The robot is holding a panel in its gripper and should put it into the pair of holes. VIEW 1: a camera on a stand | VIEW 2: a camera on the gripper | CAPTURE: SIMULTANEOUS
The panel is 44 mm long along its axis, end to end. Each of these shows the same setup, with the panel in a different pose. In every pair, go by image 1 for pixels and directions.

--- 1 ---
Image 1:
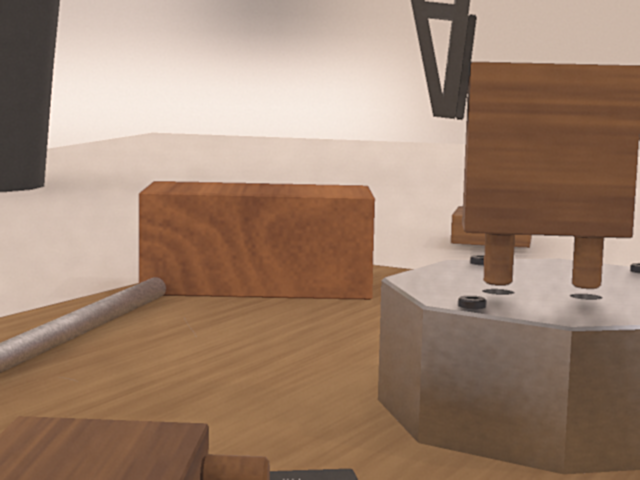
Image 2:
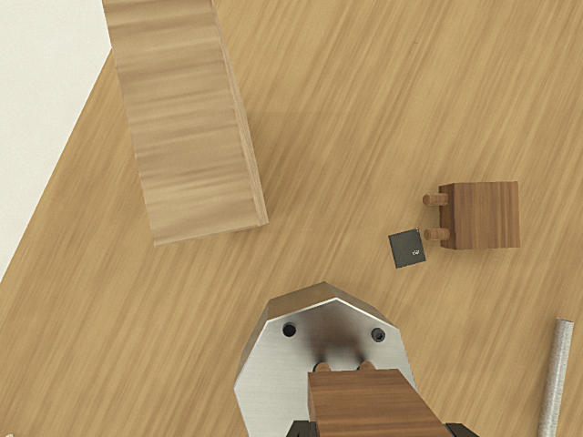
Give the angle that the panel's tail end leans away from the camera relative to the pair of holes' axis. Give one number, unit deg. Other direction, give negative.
0
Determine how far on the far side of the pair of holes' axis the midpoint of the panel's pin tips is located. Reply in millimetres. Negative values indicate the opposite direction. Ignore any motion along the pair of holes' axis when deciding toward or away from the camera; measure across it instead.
-3
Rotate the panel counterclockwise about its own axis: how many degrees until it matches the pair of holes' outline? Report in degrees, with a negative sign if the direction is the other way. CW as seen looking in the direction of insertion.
-5
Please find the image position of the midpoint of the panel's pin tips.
(541, 285)
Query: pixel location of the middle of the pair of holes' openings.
(542, 294)
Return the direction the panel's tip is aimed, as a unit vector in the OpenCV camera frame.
[-0.02, 0.99, 0.15]

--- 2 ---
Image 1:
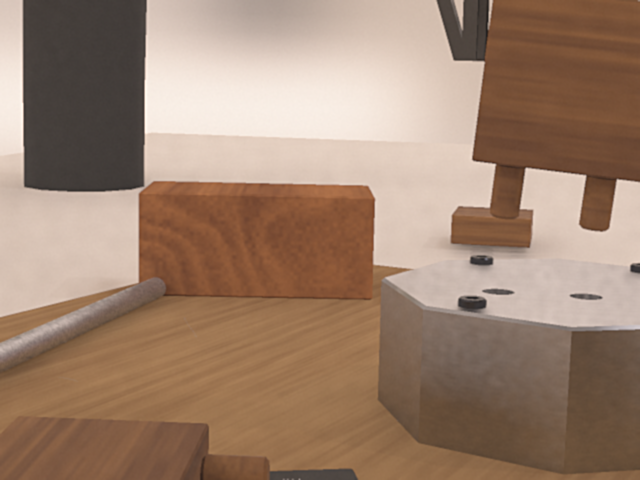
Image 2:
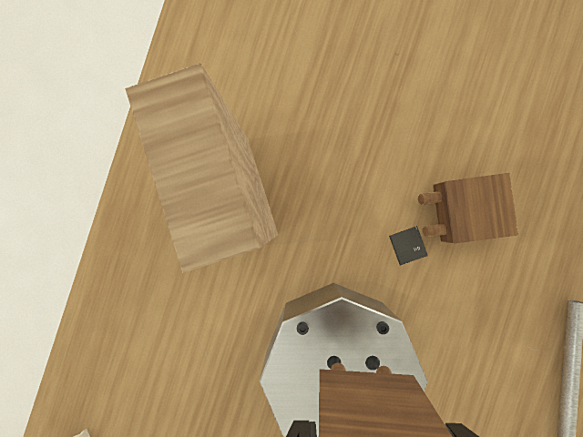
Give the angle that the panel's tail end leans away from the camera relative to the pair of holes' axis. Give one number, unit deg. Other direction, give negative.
-2
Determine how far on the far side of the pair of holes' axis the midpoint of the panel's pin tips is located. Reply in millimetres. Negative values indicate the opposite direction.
-5
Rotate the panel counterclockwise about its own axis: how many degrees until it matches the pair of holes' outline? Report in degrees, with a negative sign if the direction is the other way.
1
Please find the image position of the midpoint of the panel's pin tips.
(548, 223)
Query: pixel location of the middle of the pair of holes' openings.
(542, 294)
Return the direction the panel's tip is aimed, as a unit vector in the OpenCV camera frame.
[-0.10, 0.98, 0.20]

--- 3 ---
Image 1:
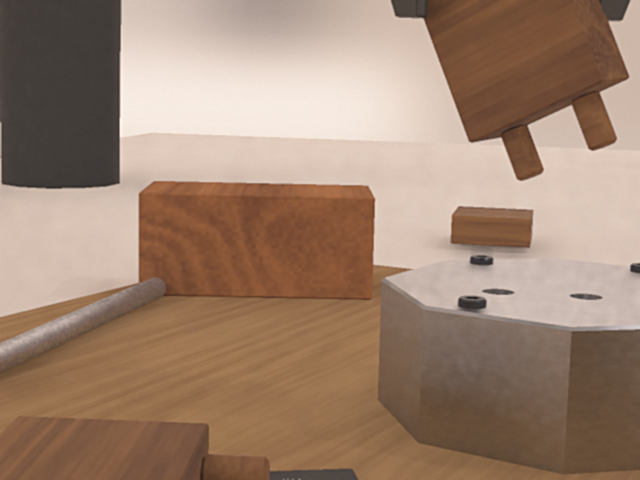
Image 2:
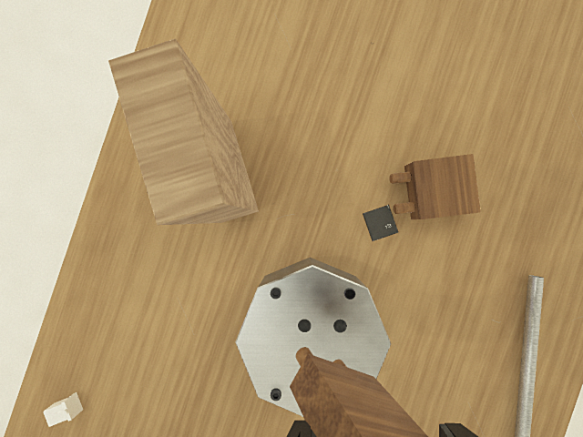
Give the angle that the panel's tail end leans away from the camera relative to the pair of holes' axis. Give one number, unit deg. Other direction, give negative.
9
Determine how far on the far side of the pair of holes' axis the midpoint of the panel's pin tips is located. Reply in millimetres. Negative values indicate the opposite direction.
2
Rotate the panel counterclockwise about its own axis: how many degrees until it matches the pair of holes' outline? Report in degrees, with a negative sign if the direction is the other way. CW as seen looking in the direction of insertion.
31
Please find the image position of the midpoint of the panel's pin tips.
(566, 162)
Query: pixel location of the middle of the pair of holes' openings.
(542, 294)
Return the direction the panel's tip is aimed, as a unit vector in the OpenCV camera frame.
[0.33, 0.94, -0.09]

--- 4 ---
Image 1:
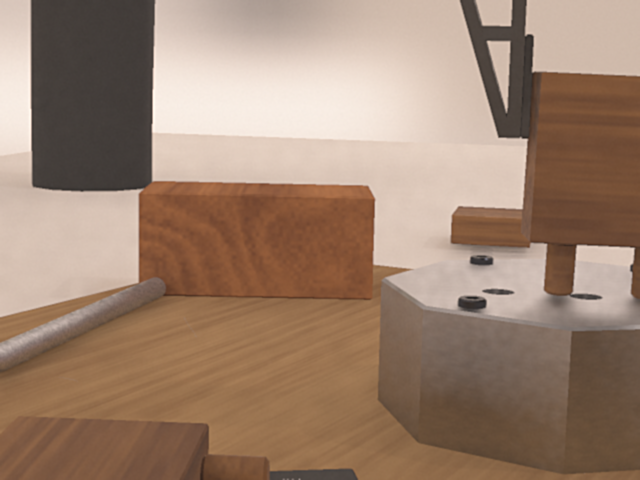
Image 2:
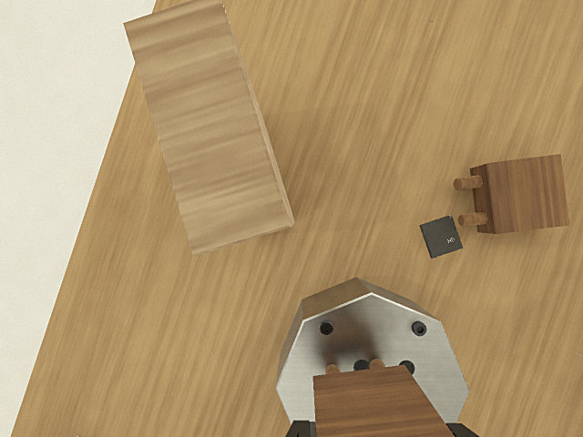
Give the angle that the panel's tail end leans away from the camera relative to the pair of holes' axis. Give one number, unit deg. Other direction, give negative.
0
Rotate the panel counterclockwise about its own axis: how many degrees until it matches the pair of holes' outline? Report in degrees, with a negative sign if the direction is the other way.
-9
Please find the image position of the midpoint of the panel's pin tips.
(601, 295)
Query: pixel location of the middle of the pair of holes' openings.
(542, 294)
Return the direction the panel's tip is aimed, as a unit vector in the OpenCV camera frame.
[-0.04, 0.99, 0.15]

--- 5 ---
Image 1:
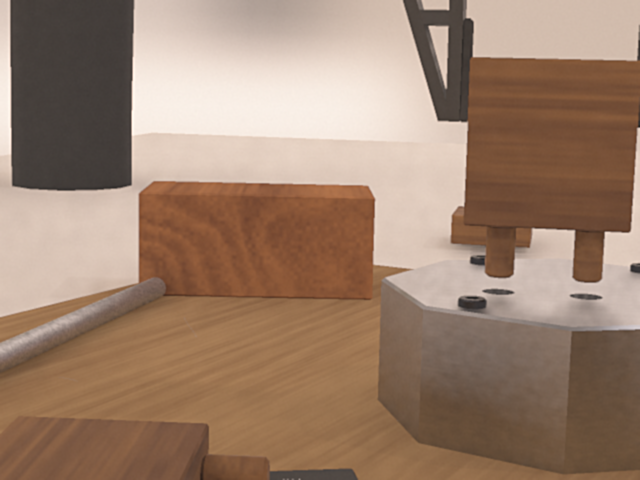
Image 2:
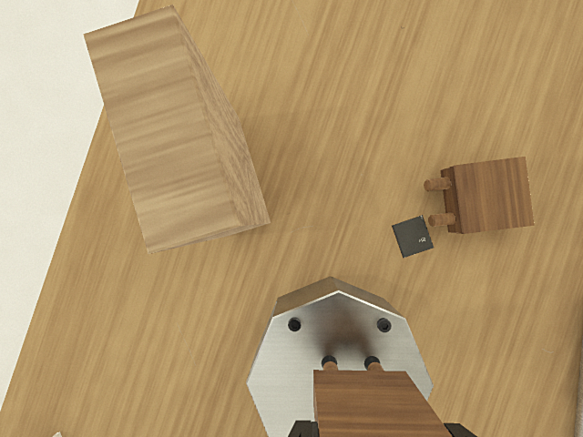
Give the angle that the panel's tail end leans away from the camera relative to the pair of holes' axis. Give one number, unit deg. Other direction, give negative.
0
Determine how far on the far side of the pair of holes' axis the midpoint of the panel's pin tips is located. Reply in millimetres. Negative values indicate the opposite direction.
0
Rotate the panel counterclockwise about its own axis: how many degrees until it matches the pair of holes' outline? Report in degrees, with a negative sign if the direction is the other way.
0
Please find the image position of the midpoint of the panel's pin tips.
(542, 278)
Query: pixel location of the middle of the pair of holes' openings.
(542, 294)
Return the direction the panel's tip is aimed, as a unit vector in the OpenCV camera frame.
[-0.02, 0.99, 0.15]
